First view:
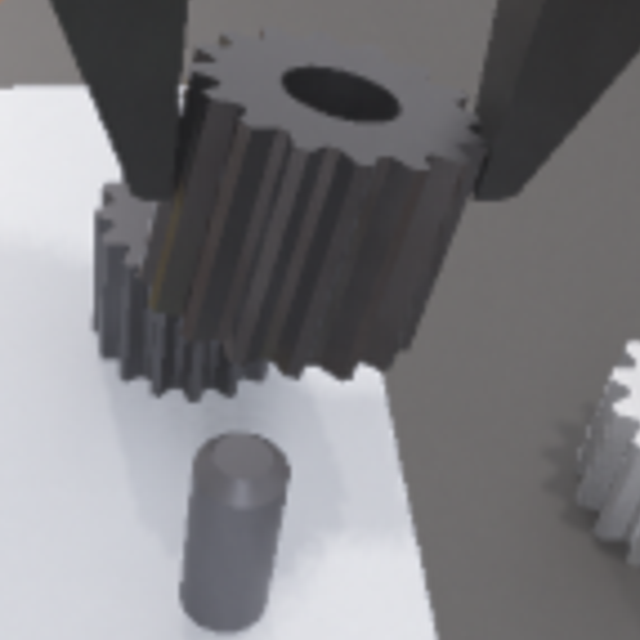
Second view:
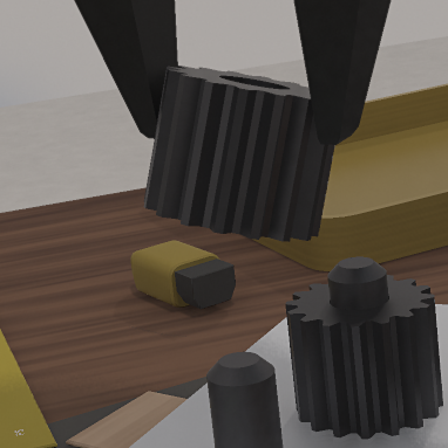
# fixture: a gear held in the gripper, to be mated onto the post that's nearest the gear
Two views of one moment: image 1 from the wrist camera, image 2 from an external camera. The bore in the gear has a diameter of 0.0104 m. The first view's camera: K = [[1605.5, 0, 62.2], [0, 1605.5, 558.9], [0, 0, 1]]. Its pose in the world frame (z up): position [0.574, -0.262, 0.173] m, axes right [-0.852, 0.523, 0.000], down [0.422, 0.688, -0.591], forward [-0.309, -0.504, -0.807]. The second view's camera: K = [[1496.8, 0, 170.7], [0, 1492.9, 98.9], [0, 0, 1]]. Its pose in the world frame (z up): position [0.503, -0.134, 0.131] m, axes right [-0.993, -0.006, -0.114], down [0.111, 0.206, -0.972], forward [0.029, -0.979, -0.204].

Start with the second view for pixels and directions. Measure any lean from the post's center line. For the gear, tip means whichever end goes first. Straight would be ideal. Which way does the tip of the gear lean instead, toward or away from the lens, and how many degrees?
Toward the lens, 5.8°

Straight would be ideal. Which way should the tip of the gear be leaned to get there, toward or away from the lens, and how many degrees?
Away from the lens, 5.8°

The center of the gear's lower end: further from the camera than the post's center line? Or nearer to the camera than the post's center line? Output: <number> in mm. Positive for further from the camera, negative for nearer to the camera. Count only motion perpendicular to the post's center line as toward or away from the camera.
-0.2

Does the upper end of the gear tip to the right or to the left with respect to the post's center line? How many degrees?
right, 16.2°

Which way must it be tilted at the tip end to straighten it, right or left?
right

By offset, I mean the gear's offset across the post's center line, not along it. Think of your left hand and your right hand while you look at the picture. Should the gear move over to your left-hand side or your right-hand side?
It should move over to the left-hand side.
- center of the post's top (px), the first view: (243, 456)
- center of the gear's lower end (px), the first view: (275, 299)
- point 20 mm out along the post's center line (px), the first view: (263, 316)
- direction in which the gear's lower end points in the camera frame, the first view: [-0.19, 0.75, 0.64]
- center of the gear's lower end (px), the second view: (230, 218)
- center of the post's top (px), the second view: (239, 359)
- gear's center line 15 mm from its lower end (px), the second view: (248, 116)
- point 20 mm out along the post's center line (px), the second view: (224, 230)
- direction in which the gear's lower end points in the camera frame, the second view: [-0.17, 0.98, 0.11]
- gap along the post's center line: 21.7 mm
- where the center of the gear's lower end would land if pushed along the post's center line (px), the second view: (246, 359)
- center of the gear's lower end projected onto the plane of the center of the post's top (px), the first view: (252, 454)
